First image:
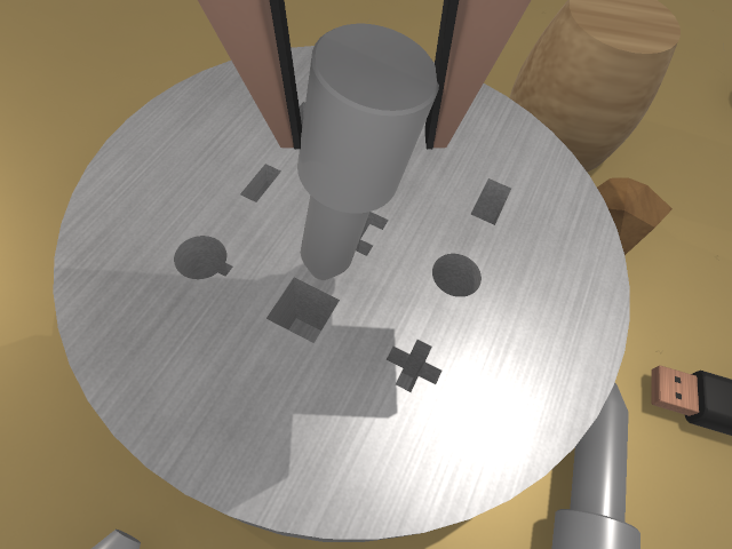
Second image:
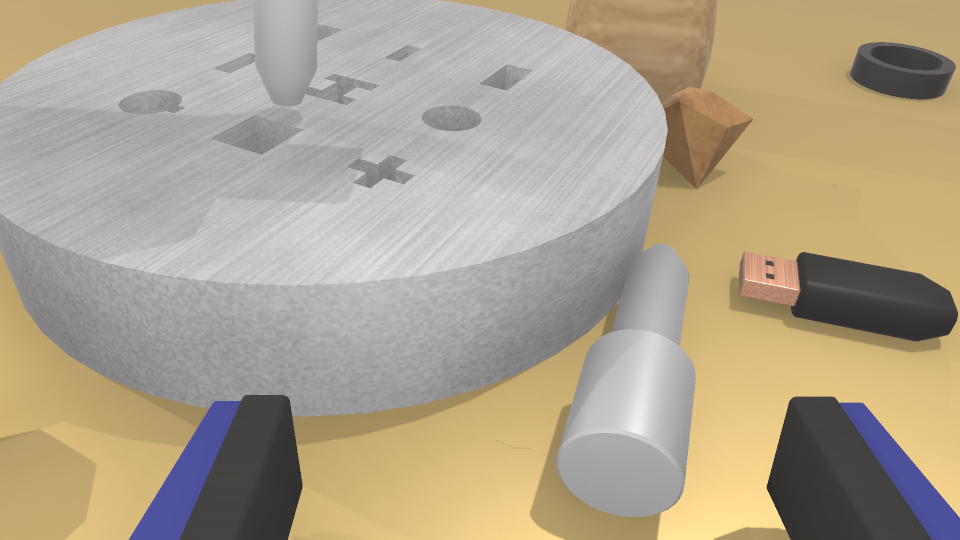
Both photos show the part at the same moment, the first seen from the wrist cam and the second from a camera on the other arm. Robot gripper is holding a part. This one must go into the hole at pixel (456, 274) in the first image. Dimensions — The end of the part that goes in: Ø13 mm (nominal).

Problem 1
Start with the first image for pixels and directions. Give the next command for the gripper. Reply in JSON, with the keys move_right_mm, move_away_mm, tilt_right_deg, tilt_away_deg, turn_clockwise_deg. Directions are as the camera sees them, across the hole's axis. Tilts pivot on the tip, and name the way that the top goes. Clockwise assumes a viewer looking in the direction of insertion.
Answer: {"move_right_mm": 35.0, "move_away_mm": 12.2, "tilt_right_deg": -6, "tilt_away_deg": -1, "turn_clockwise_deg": 0}
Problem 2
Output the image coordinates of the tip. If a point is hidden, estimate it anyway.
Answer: (322, 268)
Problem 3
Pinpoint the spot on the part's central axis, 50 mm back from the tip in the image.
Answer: (360, 128)
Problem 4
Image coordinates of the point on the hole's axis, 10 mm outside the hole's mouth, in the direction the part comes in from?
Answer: (466, 255)
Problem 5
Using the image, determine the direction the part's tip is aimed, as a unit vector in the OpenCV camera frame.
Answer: [-0.20, 0.46, 0.86]
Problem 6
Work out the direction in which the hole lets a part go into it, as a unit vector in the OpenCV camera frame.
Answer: [-0.09, 0.48, 0.87]
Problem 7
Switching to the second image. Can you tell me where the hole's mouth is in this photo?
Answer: (451, 117)
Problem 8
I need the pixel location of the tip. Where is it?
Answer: (286, 99)
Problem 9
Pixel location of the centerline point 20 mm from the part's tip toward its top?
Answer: (285, 10)
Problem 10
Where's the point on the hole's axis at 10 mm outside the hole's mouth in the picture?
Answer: (452, 76)
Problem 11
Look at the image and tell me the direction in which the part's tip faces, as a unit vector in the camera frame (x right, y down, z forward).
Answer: [-0.15, 0.79, 0.59]
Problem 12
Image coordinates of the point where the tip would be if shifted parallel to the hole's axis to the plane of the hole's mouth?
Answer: (288, 115)
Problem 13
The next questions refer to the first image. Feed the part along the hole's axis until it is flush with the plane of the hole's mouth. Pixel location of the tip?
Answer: (322, 275)
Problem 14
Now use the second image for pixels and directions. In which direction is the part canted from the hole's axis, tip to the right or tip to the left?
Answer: Left
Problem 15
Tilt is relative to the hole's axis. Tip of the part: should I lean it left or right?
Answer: Right.
